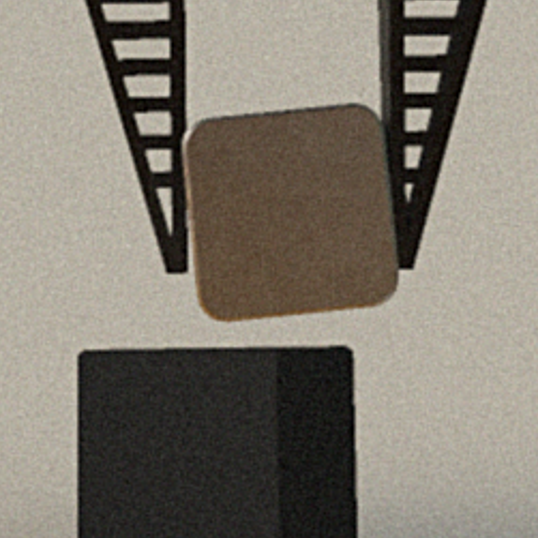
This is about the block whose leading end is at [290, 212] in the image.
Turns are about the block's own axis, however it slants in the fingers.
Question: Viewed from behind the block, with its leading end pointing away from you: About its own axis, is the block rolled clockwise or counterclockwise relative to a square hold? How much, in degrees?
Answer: clockwise, 5°
